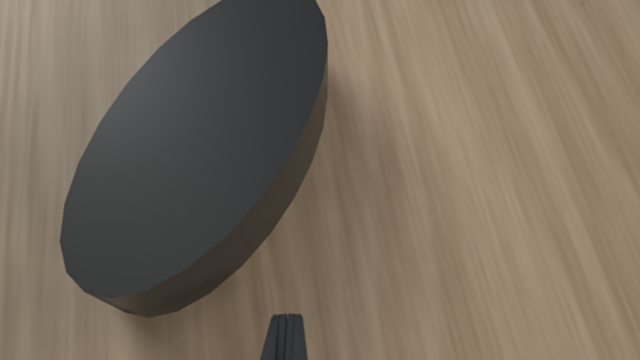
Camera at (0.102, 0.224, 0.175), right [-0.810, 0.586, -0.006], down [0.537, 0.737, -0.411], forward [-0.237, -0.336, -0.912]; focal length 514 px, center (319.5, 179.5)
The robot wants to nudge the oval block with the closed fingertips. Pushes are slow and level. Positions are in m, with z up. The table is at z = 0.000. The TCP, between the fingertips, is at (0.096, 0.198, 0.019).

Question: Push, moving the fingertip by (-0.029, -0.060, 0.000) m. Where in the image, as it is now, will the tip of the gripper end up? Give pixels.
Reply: (258, 128)

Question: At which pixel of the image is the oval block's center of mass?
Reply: (215, 142)

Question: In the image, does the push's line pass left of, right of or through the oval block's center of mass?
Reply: Right of it

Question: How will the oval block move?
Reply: It slides, and turns counterclockwise by about 15° (seen from above).
